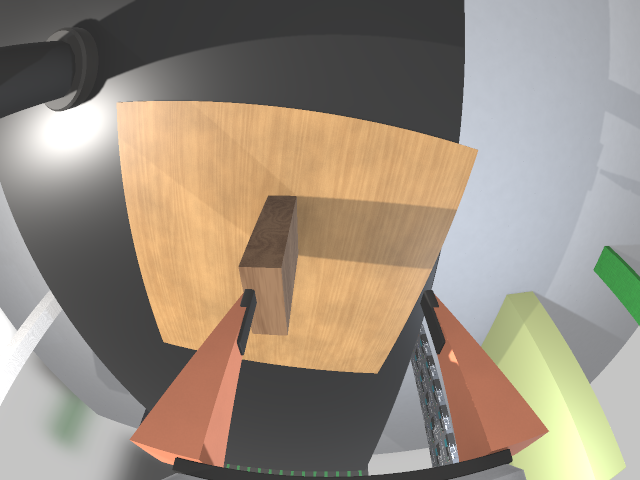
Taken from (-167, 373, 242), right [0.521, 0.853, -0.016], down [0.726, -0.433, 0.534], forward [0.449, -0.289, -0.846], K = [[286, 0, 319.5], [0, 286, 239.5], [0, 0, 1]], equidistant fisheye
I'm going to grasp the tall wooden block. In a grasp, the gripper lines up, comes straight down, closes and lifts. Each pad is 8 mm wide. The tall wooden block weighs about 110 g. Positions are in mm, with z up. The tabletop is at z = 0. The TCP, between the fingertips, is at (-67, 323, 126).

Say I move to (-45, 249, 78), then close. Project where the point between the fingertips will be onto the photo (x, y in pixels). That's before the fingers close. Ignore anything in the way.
(272, 306)

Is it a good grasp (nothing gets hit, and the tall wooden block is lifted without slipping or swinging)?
Yes

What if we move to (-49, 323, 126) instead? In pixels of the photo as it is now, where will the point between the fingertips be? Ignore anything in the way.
(354, 316)

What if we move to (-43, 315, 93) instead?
(344, 290)
